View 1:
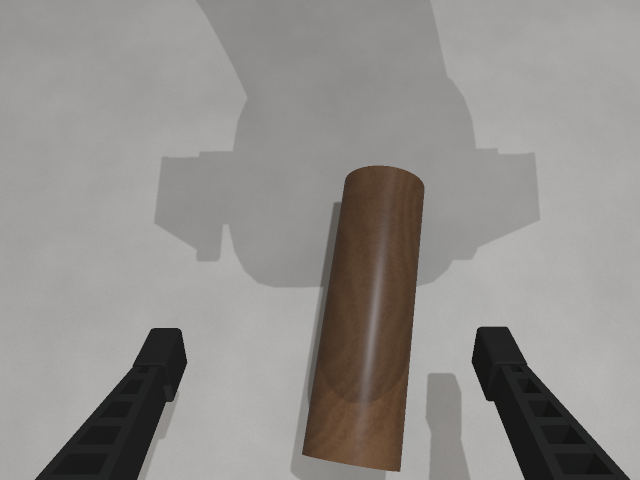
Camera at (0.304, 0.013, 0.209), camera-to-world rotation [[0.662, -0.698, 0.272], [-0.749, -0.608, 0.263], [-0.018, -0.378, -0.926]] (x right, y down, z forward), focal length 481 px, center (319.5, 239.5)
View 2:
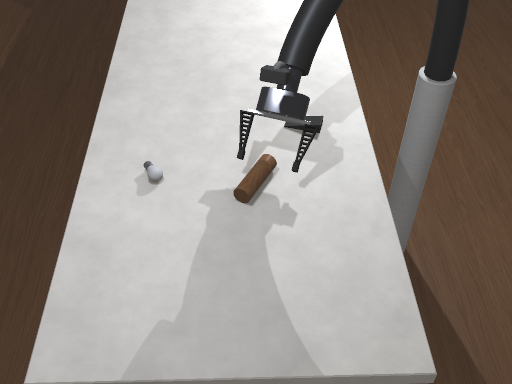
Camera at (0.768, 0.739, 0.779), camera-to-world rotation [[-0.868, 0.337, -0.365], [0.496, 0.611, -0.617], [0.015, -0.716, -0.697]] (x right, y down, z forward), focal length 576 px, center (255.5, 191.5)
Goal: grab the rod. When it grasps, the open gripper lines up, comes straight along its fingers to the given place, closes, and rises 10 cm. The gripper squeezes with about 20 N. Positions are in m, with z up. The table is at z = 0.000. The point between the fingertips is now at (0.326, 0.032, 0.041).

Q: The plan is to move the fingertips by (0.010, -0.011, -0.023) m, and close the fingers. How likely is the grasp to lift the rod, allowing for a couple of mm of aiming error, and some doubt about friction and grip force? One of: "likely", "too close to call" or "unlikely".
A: likely

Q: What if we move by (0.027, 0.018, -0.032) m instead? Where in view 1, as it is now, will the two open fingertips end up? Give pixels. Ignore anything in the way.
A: (222, 284) and (454, 283)

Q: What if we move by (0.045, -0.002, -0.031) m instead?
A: (284, 282) and (518, 281)

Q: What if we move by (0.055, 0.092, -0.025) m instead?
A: (154, 140) and (363, 138)

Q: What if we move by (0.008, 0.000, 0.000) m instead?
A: (201, 328) and (487, 327)

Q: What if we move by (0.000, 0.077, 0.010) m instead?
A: (37, 203) and (307, 201)

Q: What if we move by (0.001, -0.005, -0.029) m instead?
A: (215, 364) and (466, 363)

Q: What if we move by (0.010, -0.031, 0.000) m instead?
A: (269, 385) and (569, 384)
